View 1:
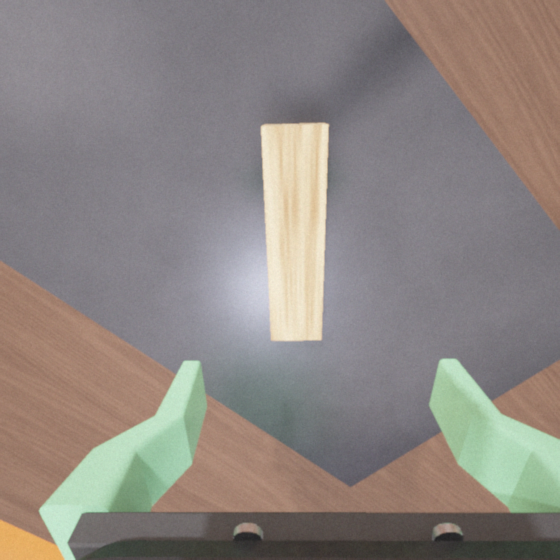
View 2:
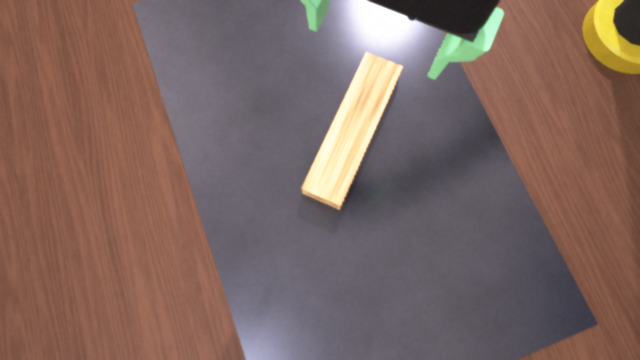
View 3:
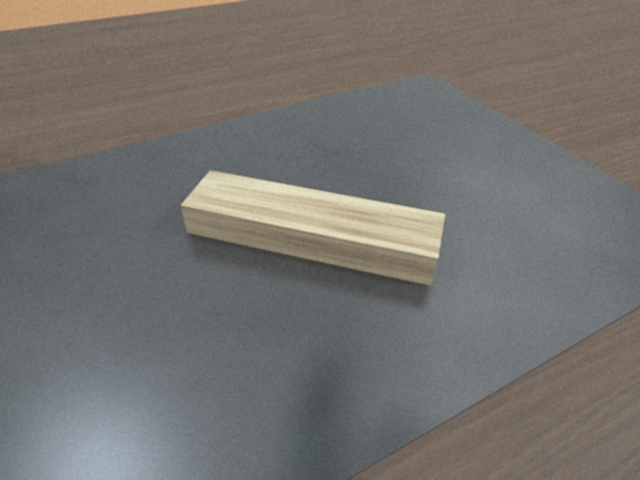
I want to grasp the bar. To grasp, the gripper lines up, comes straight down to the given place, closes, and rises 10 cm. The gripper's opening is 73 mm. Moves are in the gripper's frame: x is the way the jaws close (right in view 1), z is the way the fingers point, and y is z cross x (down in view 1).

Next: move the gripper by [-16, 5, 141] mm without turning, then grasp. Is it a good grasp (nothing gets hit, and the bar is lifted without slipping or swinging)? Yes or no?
Yes
